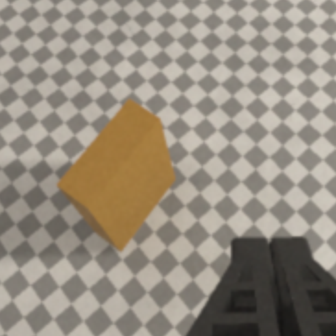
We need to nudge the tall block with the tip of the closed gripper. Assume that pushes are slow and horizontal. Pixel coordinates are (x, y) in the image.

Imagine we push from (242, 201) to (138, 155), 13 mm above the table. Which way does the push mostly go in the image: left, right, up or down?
left

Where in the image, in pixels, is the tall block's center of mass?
(124, 181)

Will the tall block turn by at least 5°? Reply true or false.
true
